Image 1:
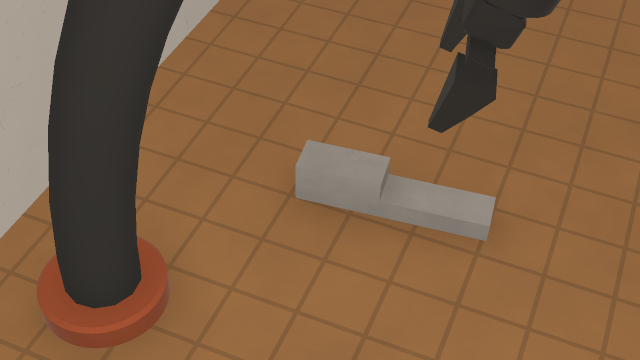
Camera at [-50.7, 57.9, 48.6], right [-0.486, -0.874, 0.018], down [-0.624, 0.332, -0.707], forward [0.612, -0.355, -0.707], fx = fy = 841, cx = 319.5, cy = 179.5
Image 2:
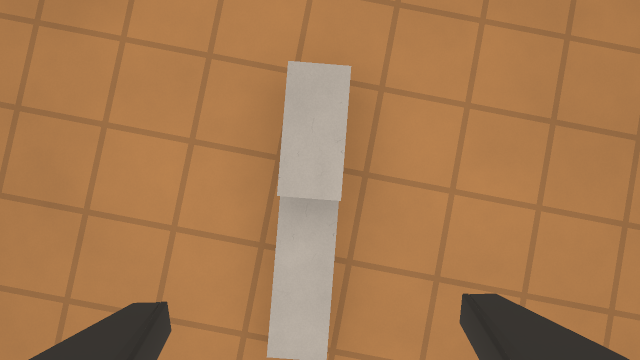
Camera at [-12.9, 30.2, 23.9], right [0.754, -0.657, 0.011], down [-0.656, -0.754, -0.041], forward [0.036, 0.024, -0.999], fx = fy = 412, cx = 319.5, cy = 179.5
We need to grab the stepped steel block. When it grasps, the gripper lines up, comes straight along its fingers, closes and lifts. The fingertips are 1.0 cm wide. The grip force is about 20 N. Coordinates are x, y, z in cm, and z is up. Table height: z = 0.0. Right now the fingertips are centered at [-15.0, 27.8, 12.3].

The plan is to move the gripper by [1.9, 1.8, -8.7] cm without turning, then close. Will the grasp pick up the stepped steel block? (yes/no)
no

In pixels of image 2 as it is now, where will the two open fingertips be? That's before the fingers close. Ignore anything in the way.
[239, 211] and [403, 207]

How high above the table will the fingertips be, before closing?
3.5 cm
